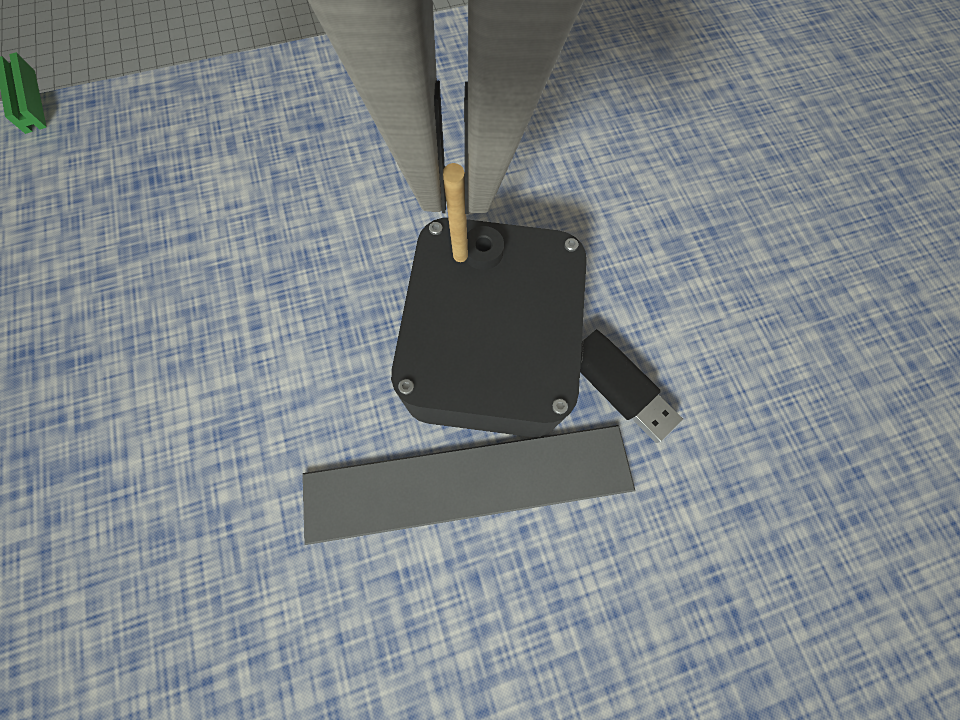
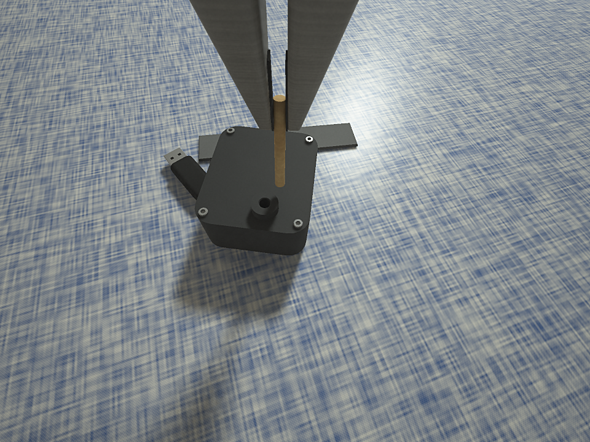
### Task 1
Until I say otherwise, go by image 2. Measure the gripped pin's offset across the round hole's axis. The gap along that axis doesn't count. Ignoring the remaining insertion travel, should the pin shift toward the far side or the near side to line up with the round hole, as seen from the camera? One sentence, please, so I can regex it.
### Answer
It should shift toward the near side.
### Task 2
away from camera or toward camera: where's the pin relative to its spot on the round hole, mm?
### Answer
away from camera, 6.9 mm
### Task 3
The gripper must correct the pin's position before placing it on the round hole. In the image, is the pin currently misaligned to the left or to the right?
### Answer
To the right
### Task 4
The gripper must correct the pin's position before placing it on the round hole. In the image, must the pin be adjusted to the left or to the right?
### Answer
To the left
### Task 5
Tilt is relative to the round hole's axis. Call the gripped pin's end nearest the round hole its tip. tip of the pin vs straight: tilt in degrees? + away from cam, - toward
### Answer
-8°
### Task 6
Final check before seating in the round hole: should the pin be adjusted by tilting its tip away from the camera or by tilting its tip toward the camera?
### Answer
It should be adjusted by tilting its tip 8° away from the camera.
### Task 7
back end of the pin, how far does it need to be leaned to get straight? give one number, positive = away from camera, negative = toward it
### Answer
-8°
